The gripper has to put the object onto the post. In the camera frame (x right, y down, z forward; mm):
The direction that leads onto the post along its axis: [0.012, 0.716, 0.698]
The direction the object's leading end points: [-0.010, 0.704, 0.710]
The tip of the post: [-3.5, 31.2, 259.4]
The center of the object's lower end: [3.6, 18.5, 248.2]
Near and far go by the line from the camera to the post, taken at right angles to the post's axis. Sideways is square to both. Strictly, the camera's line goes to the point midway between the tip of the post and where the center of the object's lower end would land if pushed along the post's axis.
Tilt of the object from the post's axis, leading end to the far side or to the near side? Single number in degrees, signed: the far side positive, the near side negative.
1
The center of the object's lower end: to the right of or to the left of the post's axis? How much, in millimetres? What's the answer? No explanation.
7 mm right
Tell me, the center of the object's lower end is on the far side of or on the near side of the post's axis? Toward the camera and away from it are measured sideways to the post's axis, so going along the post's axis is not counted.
Far side
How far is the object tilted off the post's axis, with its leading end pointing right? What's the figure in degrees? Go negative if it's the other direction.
-1
